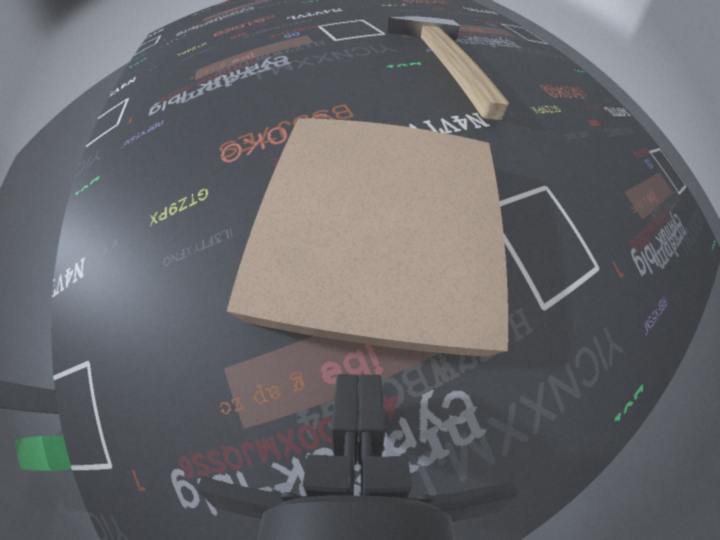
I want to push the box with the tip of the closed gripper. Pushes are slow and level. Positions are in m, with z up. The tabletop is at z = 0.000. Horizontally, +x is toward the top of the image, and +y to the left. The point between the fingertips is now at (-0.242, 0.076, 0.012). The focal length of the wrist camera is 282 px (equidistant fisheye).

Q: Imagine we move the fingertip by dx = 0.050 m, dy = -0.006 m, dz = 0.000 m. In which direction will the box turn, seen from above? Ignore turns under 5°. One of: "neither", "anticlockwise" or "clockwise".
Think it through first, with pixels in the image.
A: The push goes from (358, 395) to (371, 288).
In the image, it goes mostly up.
The center of mass is at (382, 218).
The push's line passes through the center of mass.
Pushing up, through the center of mass, slides it with almost no turn.
Answer: neither
